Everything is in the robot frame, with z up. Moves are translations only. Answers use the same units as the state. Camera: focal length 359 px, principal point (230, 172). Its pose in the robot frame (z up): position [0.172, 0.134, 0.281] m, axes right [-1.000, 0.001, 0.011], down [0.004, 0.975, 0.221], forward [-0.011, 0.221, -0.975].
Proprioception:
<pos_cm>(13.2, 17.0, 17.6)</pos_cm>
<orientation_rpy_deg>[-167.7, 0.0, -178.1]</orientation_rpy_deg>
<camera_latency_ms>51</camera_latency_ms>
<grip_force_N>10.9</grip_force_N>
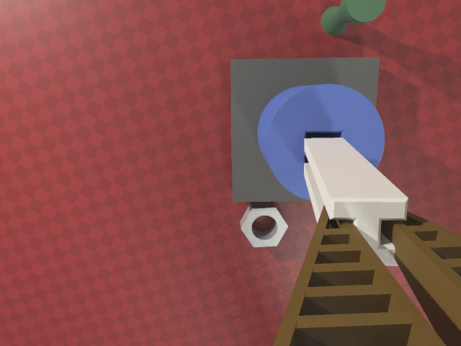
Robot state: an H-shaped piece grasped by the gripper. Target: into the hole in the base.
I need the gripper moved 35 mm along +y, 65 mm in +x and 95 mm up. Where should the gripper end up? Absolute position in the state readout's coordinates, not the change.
(19.7, 20.5, 27.1)

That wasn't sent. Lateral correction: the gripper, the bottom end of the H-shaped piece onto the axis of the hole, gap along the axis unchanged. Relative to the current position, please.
(-0.3, -0.2, 0.0)
